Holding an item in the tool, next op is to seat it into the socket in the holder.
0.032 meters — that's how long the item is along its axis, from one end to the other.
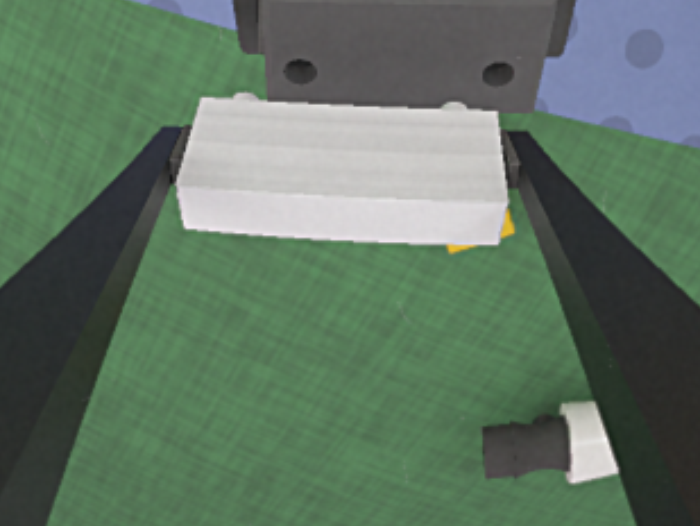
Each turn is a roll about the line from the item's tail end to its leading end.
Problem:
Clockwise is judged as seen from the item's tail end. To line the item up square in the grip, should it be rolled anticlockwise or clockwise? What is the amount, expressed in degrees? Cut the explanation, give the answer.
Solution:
0 degrees
